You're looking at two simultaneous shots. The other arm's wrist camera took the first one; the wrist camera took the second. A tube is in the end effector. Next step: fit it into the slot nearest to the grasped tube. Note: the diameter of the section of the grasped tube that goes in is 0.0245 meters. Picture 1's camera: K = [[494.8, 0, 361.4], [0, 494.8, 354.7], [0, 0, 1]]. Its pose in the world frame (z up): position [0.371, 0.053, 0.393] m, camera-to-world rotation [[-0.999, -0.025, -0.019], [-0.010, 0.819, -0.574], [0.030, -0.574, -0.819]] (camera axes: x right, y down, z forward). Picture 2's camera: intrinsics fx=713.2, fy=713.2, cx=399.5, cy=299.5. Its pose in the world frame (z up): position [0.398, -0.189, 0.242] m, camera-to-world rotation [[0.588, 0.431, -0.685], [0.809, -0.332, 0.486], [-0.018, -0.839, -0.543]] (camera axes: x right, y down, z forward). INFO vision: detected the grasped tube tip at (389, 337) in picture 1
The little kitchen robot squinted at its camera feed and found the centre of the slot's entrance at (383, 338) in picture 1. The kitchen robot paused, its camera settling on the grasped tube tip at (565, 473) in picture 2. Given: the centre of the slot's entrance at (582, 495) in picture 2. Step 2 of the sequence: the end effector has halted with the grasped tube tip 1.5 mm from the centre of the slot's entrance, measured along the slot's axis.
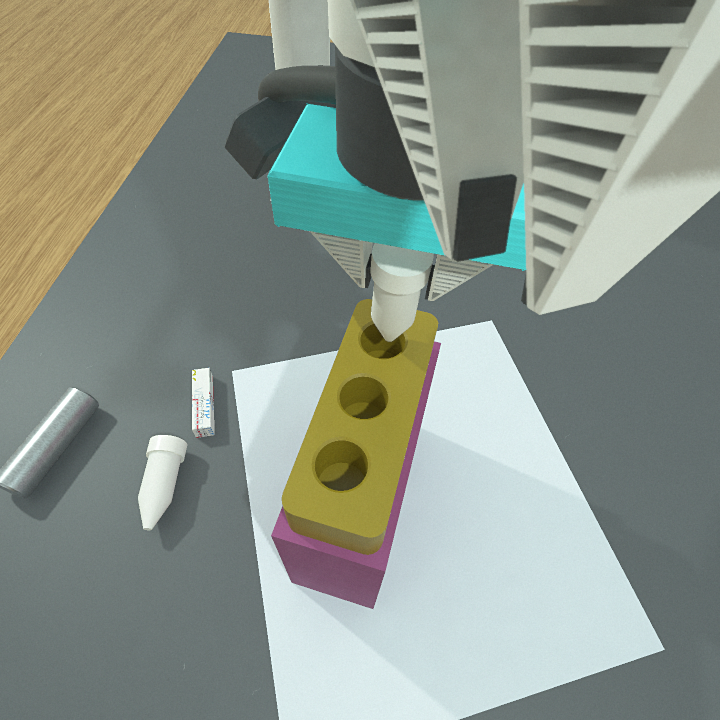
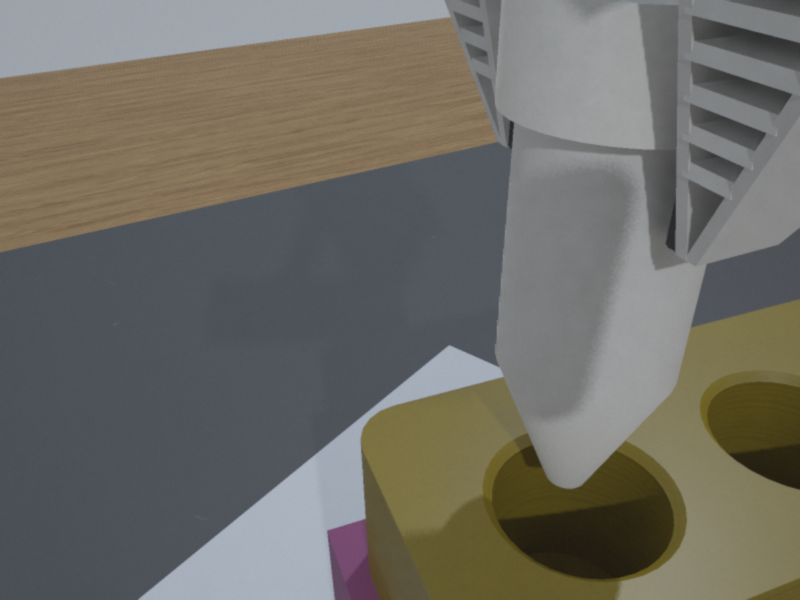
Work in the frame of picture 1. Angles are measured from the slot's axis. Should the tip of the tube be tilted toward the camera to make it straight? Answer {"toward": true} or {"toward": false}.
{"toward": true}
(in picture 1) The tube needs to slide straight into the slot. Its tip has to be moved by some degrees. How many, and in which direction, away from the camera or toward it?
2 degrees, toward the camera.
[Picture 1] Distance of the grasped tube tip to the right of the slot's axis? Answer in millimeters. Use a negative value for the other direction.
3.6
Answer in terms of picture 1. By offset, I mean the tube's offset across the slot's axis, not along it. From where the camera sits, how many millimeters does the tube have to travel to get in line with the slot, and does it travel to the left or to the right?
3.6 mm, to the left
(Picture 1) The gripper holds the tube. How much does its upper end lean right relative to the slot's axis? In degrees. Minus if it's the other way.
1
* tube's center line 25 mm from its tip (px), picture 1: (393, 311)
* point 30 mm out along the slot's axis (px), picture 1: (386, 305)
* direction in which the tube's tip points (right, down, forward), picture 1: [-0.05, 0.55, 0.84]
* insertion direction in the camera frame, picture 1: [-0.03, 0.57, 0.82]
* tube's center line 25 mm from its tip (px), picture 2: (587, 338)
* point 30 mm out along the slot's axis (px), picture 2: (610, 334)
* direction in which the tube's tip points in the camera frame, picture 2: [0.00, 0.86, 0.52]
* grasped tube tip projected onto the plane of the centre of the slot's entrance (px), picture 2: (564, 480)
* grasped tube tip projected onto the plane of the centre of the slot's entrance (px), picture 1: (389, 338)
